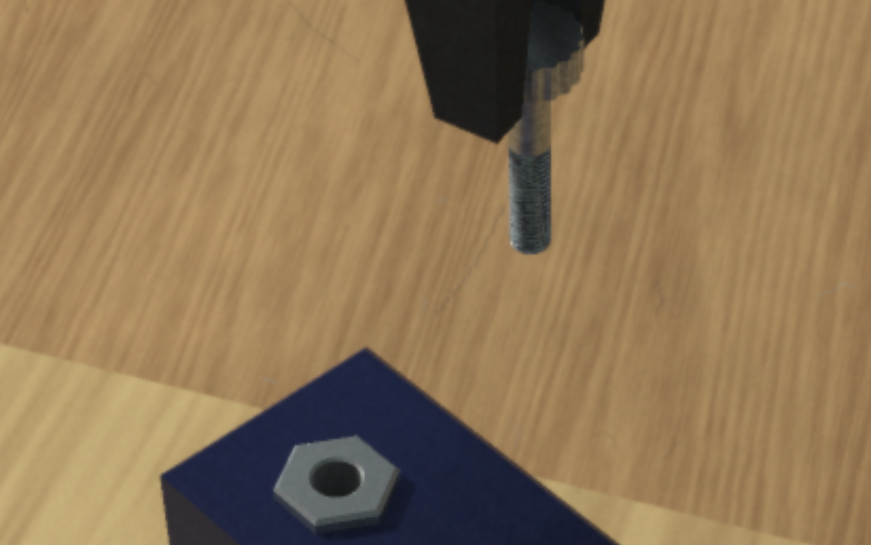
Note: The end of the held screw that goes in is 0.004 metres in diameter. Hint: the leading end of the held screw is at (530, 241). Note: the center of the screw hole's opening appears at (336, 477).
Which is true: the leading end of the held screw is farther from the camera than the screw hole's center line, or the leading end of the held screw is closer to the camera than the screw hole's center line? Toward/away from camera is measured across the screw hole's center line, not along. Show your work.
Tip at (530, 241), screw hole at (336, 477)
Gap along the axis ≈ 3.0 mm
Pushed straight in, it lands at (529, 265)
Its miss has a component of 210.7 px farther from the camera
Scale that way ≈ 7.7 px/mm
Offset = 210.7 / 7.7 = 27.4 mm
Final answer: Farther

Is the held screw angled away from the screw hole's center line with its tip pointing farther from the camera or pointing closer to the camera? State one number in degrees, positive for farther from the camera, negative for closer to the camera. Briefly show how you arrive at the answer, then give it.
If it were straight, the held screw would be seen about 49° from end-on
It's seen about 46° from end-on
Its top leans 49 - 46 = 3° closer to the camera, so its tip points farther from the camera
Final answer: +3
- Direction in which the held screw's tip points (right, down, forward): [0.01, 0.60, 0.80]
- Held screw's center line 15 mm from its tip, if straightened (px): (534, 113)
